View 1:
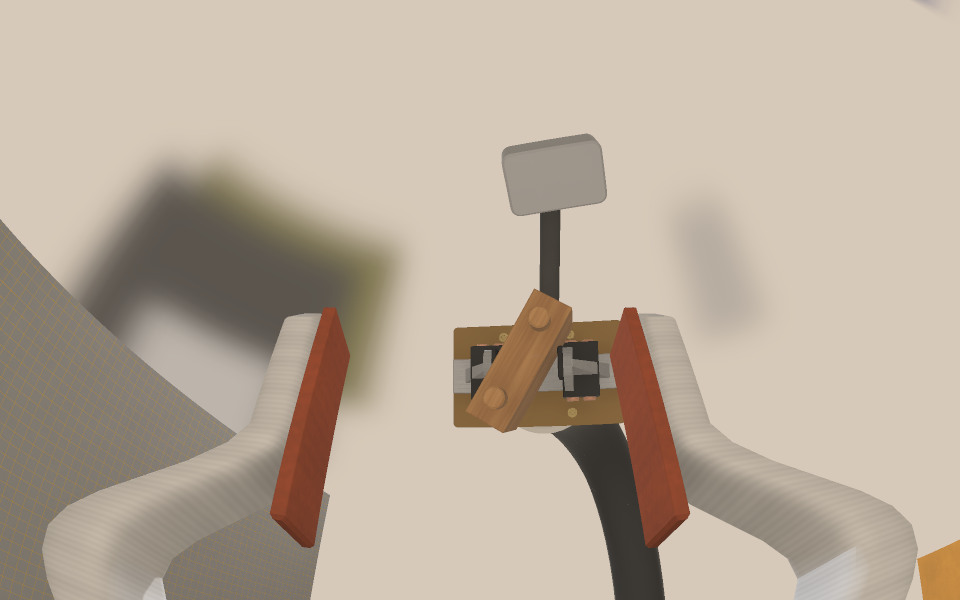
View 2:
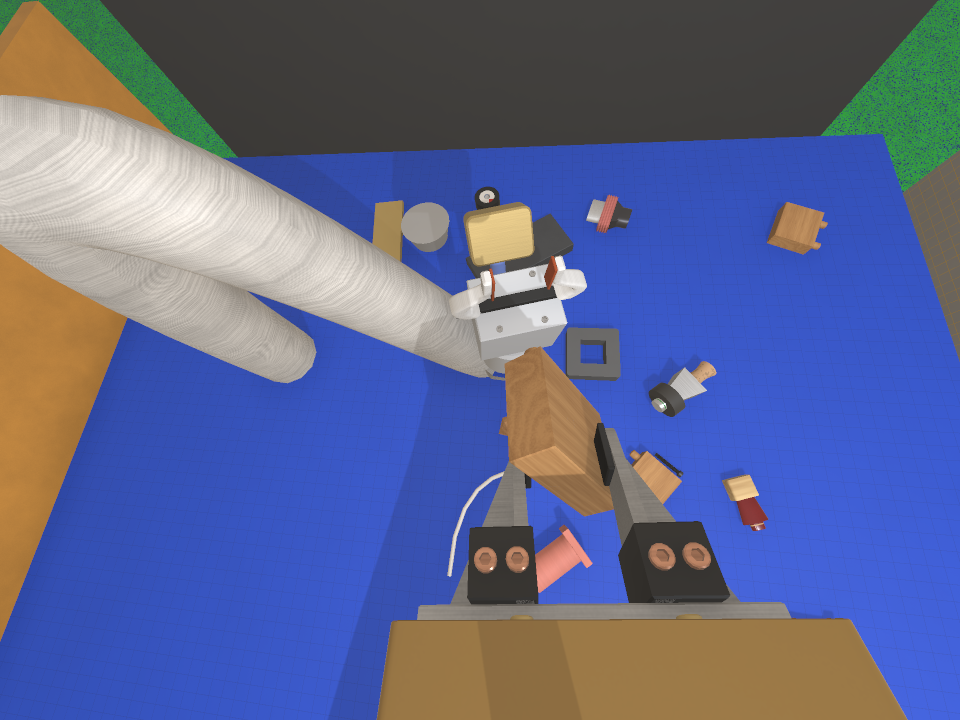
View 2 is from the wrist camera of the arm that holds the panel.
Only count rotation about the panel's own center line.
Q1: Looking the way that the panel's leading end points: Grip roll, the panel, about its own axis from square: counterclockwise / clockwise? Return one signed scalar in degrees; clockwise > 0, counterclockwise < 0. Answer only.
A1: -30.5
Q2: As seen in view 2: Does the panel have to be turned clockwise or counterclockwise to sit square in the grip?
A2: Clockwise
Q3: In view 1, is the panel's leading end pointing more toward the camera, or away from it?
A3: Toward
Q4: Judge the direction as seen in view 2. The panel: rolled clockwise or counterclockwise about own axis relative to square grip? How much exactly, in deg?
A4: Counterclockwise, 30.5°
